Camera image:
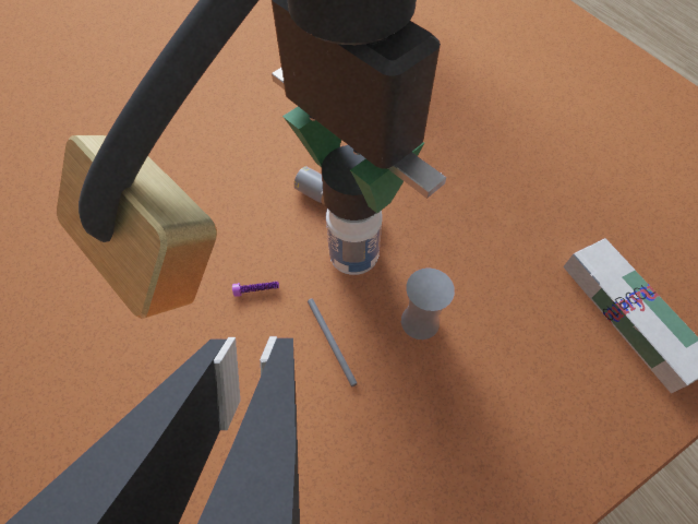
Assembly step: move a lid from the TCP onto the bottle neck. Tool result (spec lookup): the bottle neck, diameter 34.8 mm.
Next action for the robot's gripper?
It's lined up and straight, so guide it straight on.
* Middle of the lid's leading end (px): [354, 195]
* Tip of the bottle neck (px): [354, 202]
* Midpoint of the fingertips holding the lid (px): [352, 183]
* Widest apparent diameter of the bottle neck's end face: 51 px
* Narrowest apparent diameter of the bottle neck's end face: 40 px
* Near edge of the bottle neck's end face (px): [354, 222]
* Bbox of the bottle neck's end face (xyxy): [329, 182, 379, 222]
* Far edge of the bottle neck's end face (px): [354, 182]
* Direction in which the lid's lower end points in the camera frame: [0.00, 0.51, 0.86]
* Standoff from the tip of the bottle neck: 6.9 mm
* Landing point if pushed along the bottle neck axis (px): [354, 201]
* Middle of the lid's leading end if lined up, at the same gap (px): [354, 195]
